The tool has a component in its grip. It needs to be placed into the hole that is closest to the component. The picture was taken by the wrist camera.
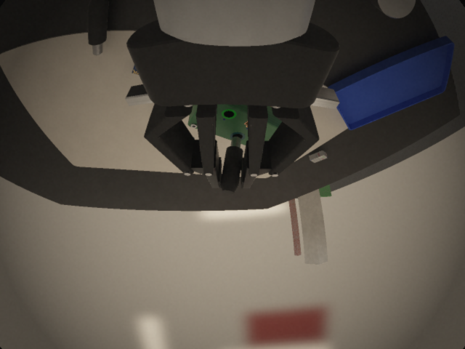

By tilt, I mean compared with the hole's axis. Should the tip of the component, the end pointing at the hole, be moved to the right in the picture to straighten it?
No
